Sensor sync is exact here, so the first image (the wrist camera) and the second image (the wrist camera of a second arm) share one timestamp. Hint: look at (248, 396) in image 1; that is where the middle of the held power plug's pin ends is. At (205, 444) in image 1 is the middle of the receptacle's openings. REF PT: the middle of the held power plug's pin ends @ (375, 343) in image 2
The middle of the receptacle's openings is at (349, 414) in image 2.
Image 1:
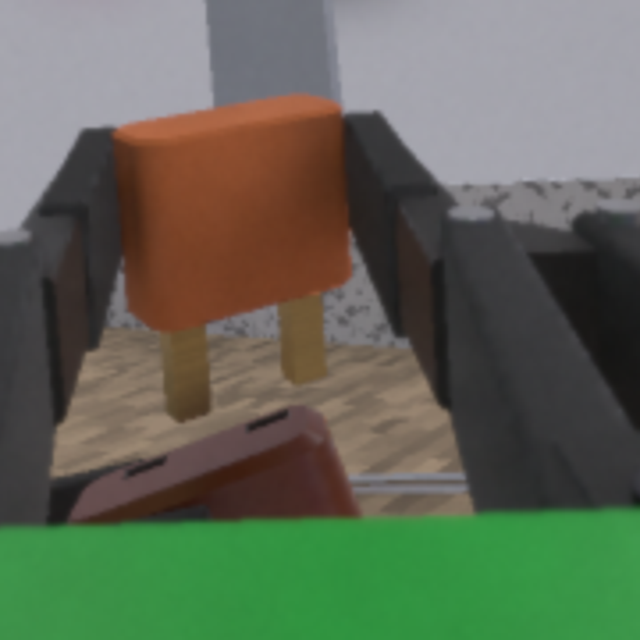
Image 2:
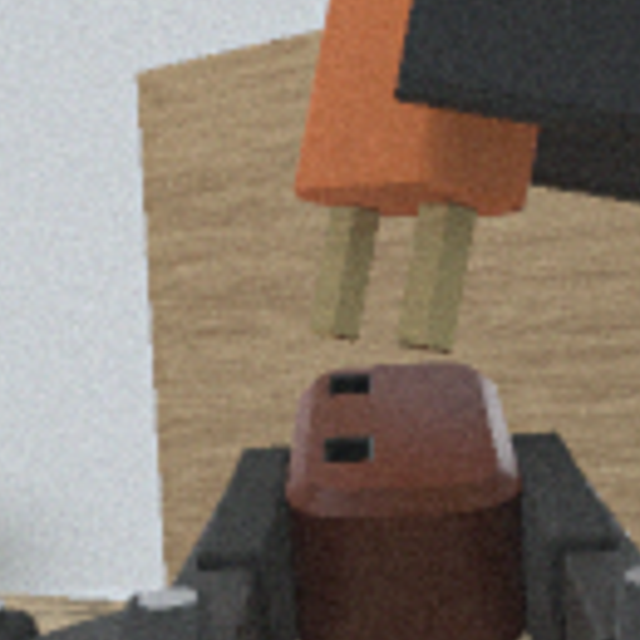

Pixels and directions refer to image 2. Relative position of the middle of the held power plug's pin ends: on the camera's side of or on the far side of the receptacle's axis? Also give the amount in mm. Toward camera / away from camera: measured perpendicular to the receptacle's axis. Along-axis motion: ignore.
10 mm to the far side
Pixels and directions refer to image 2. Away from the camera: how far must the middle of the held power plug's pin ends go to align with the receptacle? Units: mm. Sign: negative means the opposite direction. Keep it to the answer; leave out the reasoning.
-10
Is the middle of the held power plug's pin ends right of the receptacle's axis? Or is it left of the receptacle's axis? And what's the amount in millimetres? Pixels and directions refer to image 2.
4 mm right
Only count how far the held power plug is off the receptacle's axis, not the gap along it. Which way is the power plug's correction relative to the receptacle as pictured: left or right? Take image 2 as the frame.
Left
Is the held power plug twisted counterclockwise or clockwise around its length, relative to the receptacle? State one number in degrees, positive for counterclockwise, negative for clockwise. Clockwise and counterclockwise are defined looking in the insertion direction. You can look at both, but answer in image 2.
29
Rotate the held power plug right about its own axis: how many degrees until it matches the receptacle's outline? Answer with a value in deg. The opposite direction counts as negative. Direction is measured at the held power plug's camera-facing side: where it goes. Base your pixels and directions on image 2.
-29
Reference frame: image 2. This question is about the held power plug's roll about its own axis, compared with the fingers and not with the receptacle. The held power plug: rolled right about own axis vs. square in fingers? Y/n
yes
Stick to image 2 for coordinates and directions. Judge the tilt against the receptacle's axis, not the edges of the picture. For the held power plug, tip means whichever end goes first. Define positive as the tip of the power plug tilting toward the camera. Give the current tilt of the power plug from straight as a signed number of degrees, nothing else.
19
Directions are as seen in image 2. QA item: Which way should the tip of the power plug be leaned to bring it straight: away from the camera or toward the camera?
The tip should be leaned 19° away from the camera.
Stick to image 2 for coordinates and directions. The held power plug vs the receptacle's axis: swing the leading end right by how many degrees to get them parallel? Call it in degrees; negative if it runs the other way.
14
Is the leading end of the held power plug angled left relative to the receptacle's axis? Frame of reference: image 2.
yes
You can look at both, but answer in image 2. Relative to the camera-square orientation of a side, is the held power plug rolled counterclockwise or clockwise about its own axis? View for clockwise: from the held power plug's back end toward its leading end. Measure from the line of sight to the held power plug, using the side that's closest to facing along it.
counterclockwise
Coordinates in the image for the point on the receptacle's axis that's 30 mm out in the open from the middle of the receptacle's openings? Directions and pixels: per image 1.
(140, 271)
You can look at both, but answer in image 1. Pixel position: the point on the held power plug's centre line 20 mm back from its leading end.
(240, 278)
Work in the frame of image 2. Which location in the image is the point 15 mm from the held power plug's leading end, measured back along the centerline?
(396, 223)
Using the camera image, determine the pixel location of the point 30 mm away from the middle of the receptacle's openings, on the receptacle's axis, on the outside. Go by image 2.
(331, 161)
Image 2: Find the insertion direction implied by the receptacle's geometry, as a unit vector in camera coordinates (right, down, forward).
[0.07, 0.97, 0.22]
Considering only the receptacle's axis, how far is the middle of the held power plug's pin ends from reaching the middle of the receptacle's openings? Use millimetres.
5 mm
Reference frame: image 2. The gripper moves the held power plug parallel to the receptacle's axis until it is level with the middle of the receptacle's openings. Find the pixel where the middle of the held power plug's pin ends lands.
(377, 385)
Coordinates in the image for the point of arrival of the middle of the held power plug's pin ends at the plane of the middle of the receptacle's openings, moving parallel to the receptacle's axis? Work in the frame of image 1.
(261, 428)
